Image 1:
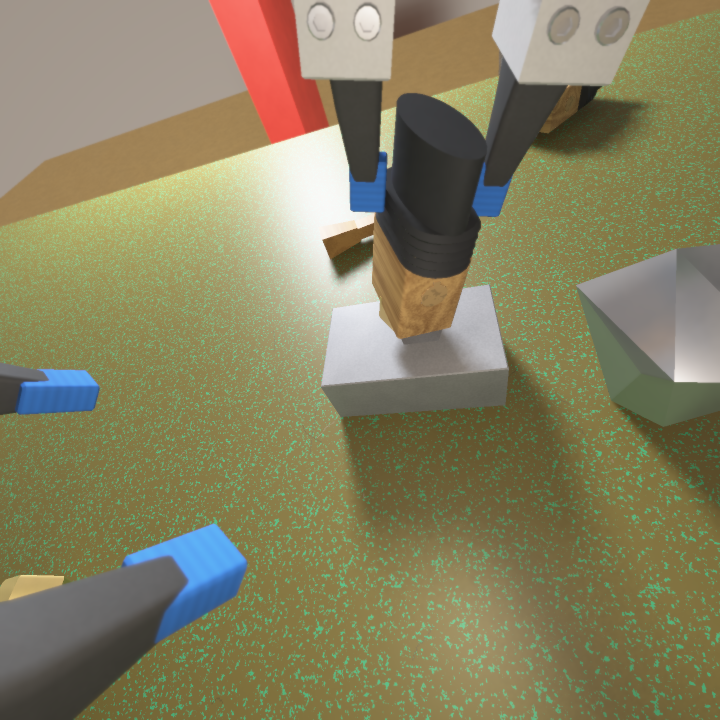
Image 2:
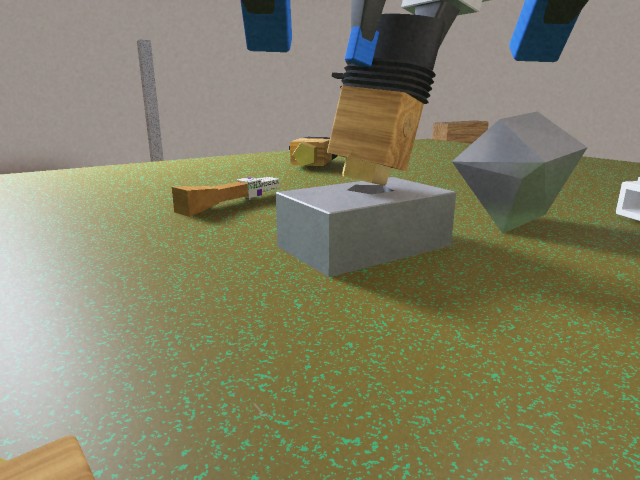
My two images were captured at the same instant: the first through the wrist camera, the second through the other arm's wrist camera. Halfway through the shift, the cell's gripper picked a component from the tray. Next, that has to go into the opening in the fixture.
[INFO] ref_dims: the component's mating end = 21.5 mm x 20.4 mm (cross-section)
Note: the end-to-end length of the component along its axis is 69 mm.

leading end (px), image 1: [407, 318]
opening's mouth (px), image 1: [420, 324]
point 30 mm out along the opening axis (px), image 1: [408, 266]
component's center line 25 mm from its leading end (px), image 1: [414, 268]
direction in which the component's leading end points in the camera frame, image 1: [0.00, 0.59, 0.81]
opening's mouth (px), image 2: [370, 188]
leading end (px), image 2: [361, 180]
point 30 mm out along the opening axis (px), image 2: [372, 121]
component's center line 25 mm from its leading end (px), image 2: [375, 125]
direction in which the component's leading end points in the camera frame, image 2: [-0.22, 0.96, 0.17]
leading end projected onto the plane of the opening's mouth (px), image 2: [361, 189]
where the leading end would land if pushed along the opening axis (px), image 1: [408, 325]

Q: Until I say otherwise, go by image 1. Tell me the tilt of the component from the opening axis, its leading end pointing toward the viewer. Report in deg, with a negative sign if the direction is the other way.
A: -2.0

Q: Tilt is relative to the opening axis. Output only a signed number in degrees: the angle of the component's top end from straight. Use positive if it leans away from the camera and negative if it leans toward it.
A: -2.0

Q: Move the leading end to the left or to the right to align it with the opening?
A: right

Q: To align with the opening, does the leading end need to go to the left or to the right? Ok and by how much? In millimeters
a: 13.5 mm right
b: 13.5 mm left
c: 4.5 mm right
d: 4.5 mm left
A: c

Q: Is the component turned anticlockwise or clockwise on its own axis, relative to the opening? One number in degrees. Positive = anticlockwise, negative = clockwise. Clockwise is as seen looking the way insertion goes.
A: 19.8

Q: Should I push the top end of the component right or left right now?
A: Left

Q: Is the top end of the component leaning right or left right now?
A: Right
